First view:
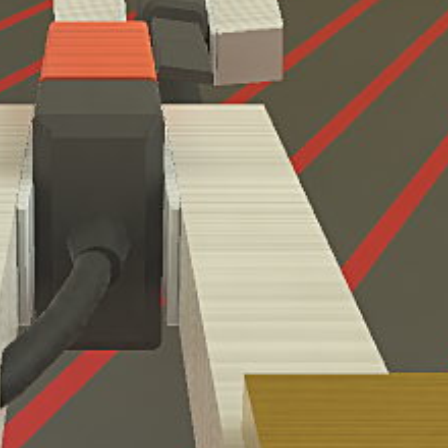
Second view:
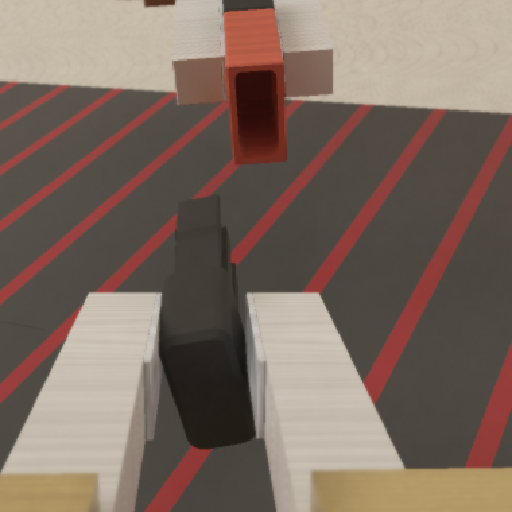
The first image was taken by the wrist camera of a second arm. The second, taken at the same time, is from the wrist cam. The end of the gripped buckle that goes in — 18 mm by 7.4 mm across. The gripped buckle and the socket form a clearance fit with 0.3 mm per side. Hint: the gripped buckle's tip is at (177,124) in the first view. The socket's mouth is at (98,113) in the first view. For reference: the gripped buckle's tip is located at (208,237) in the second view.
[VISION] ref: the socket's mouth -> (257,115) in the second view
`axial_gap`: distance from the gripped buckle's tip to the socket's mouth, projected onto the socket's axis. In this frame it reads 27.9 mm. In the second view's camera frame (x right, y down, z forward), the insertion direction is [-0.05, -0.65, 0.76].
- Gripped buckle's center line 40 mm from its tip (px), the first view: (163,47)
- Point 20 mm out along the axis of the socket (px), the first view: (98,73)
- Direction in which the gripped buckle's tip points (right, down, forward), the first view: [0.02, 0.36, -0.93]
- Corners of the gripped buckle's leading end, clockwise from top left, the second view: (177,202), (218,194), (237,270), (198,277)
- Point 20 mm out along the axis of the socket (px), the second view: (263,166)
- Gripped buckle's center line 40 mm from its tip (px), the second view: (209,379)
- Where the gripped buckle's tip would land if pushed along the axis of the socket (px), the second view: (207,160)
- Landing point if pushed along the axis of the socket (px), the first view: (190,187)

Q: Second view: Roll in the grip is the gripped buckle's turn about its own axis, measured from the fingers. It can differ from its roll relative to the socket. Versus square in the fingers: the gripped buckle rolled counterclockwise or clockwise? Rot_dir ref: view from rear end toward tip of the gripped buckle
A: Counterclockwise

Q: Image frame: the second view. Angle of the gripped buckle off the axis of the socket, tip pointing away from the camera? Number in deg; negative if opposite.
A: +3.3

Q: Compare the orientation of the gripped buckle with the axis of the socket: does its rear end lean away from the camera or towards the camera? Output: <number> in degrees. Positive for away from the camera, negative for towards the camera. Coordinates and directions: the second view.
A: -3.3

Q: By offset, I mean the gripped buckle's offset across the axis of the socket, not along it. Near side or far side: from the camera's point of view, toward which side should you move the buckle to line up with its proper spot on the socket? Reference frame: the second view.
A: Near side

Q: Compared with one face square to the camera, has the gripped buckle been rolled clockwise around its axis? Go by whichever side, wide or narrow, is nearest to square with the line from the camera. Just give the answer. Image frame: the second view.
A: No

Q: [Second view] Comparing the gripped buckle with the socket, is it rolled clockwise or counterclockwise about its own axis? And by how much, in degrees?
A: Counterclockwise, 7.8°

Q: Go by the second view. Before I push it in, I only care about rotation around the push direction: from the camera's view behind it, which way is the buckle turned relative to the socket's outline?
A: Counterclockwise

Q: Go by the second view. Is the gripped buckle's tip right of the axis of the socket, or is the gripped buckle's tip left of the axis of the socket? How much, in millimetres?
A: Left, 10.6 mm

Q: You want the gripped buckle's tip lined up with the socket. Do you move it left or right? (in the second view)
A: Right

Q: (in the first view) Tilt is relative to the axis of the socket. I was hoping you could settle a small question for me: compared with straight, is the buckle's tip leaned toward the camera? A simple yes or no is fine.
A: No
